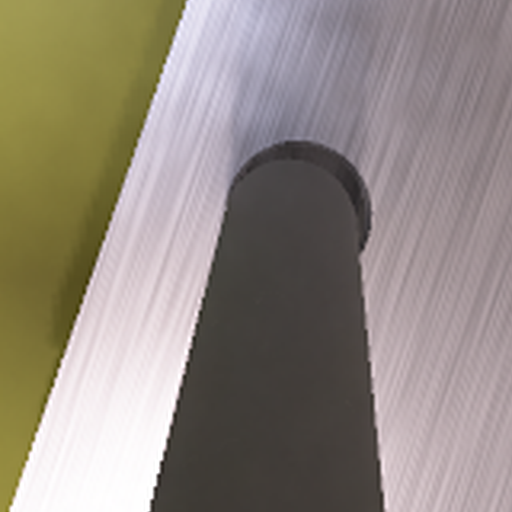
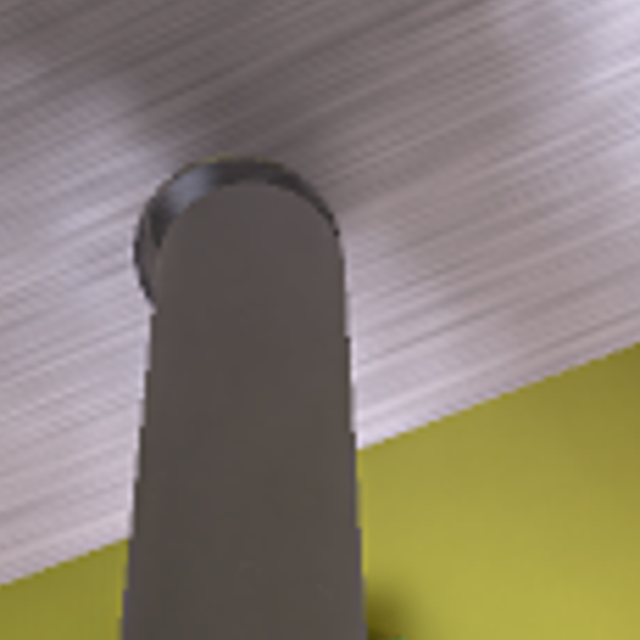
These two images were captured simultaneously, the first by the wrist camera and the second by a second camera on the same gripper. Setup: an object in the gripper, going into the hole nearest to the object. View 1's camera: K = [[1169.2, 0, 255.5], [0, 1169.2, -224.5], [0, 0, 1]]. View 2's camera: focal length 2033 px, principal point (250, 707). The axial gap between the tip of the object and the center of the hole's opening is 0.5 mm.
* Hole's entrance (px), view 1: (298, 214)
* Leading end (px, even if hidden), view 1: (290, 221)
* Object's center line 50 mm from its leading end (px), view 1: (270, 479)
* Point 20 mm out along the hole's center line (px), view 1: (306, 291)
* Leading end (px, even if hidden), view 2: (251, 261)
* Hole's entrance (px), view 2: (237, 255)
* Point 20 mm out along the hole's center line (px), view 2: (226, 374)
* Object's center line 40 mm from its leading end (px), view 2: (244, 564)
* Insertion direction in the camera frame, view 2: [0.03, -0.58, 0.82]
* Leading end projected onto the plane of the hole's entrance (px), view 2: (251, 259)
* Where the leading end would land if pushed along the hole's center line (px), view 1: (290, 220)

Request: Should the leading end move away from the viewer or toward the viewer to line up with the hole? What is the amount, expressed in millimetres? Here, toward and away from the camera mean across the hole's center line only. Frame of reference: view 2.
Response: Toward, 0.2 mm

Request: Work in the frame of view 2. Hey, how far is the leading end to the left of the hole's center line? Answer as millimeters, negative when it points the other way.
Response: -1.1

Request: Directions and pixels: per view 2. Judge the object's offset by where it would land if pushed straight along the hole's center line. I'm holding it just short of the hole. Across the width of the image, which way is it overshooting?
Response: To the right.

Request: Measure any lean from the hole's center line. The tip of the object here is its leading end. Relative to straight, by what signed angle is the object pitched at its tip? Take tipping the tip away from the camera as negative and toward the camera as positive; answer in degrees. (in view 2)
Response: +3°

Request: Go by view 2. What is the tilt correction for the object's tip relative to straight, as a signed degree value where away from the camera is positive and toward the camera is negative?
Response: +3°

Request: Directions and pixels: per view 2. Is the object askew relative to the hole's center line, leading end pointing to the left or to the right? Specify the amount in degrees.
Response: Left, 1°

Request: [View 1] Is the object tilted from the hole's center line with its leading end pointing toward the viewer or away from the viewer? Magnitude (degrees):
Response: Away, 2°
